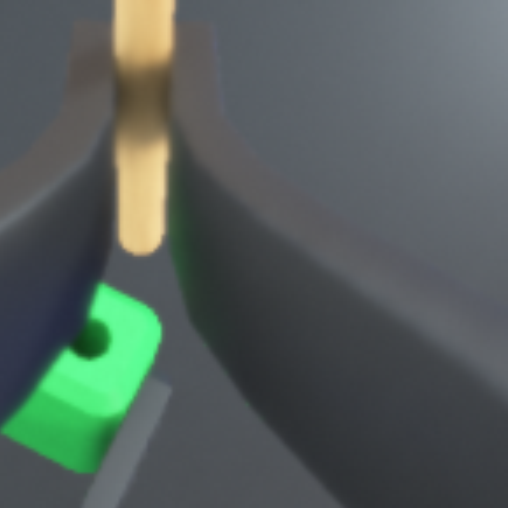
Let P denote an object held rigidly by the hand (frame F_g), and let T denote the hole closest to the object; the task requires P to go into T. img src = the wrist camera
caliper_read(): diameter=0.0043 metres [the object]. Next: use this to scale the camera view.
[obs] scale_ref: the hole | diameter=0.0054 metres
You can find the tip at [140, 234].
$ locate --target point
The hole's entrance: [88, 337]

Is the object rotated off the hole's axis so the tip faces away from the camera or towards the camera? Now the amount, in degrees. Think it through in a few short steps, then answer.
Tip at [140, 234]
30 mm back along its center line: [142, 89]
If it were straight, that would be at [188, 57]
The difference has a component of 39.8 px towards the camera
At about 9.53 px/mm, that's 39.8 / 9.53 = 4.2 mm
Its tail end leans asin(4.2 / 30) = 8° that way, so its tip points away from the camera
So: Away, 8°
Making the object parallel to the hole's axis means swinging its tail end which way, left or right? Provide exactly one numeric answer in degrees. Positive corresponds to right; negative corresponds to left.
6
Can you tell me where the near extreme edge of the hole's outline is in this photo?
[82, 359]
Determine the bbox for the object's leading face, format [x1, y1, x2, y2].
[119, 214, 161, 254]
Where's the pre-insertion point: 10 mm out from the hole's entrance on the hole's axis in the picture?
[98, 297]
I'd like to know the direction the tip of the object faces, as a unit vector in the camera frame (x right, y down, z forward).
[-0.01, 0.58, 0.81]
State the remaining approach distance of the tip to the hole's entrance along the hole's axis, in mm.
25.9 mm
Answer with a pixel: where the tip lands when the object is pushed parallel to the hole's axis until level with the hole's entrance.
[110, 346]
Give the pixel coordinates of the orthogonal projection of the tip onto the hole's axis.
[115, 224]
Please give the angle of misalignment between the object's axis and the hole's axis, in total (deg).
10°
